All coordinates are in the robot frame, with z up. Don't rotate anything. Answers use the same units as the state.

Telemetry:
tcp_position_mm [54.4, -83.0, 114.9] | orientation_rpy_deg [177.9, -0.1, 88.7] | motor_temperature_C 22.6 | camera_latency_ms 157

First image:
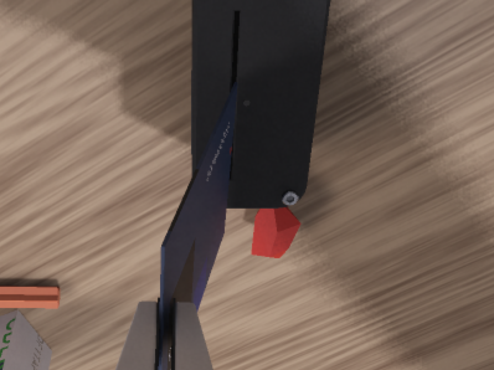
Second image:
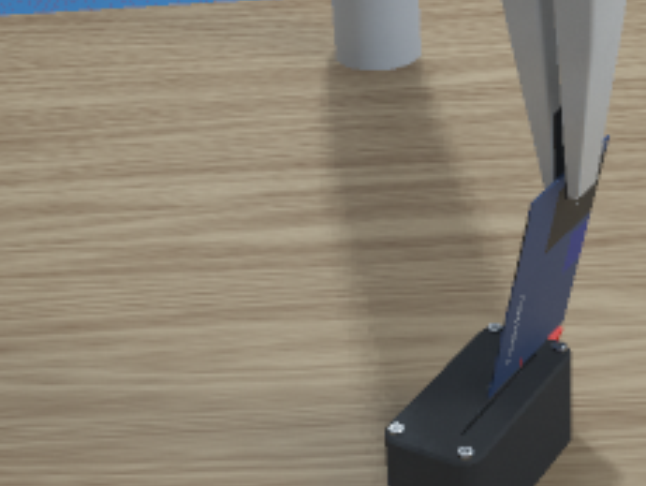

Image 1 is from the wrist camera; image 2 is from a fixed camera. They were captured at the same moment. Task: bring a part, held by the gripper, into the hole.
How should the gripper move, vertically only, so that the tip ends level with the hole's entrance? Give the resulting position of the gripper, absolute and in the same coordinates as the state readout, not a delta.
[54.4, -83.0, 112.9]
